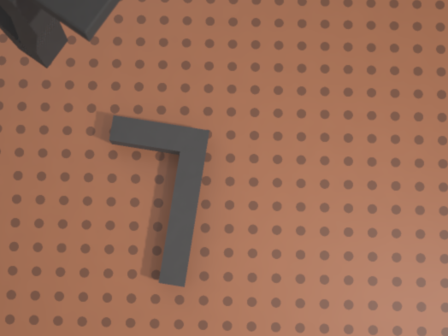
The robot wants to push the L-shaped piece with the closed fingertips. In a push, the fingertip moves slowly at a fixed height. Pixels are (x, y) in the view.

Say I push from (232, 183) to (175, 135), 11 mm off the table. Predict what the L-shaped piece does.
It slides, and turns counterclockwise by about 25° (seen from above).
